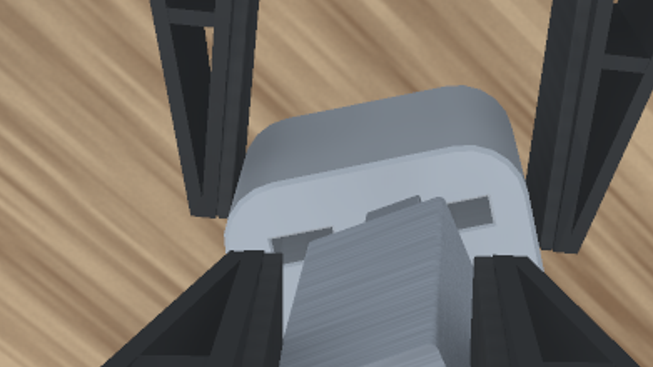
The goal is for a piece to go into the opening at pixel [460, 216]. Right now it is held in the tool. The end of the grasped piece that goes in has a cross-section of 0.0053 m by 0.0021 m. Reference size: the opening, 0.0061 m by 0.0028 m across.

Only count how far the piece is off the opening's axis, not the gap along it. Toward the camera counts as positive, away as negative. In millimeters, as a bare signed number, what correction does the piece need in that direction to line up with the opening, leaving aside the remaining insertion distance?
-2.0
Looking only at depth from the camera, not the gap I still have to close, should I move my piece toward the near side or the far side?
Toward the far side.
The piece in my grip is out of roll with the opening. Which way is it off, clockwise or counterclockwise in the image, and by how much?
Counterclockwise, by 10°.
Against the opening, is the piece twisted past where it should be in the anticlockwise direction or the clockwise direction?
anticlockwise
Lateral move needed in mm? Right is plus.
6.0 mm
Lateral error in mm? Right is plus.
-6.0 mm
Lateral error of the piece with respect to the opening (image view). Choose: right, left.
Left
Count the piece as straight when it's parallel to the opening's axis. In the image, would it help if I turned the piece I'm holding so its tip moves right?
No
